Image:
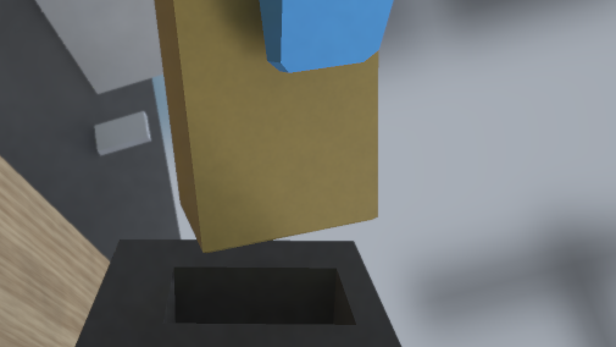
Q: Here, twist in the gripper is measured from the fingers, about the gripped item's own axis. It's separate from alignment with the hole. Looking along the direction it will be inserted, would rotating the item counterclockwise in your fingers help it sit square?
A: Yes
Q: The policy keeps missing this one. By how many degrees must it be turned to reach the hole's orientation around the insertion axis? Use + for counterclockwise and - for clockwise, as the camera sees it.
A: -15°
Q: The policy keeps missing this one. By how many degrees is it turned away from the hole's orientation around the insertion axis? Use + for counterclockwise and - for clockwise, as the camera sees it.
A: 15°
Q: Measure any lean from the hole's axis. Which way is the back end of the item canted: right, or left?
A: It's canted left.
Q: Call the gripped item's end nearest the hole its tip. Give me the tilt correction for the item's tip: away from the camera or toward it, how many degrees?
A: Toward the camera, 6°
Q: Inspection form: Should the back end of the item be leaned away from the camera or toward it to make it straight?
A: The back end should be leaned 6° away from the camera.
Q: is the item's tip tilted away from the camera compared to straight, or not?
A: yes
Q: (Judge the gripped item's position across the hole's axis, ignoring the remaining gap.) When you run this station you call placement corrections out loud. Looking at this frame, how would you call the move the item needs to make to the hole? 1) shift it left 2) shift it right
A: 1
